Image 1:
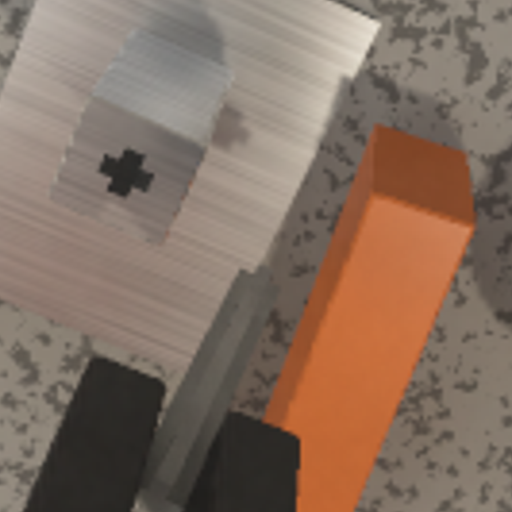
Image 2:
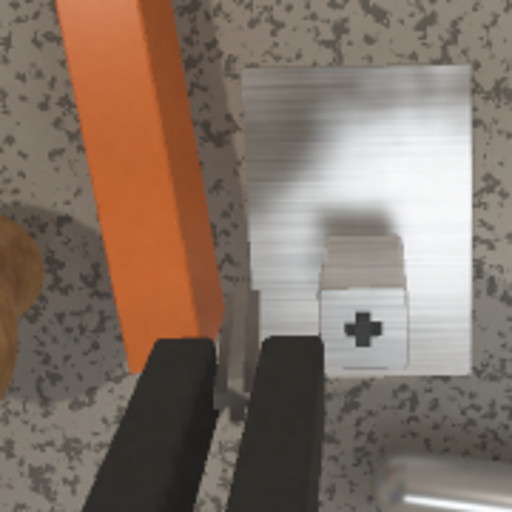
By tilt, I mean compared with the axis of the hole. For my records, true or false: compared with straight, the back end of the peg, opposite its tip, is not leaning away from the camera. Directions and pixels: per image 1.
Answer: False

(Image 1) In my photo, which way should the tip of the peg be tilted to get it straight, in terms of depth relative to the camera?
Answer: Away from the camera

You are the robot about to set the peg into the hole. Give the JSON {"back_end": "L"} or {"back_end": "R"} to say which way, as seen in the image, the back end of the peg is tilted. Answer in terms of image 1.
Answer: {"back_end": "L"}

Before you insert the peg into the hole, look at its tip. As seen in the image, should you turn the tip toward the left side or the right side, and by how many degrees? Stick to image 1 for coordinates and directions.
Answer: The left side, 7 degrees

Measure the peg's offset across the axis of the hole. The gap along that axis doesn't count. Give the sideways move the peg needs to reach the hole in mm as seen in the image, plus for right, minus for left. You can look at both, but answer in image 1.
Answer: -24.8 mm

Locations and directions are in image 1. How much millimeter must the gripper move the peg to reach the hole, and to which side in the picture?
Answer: 24.8 mm to the left

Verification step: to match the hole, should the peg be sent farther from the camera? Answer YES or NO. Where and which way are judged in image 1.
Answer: NO
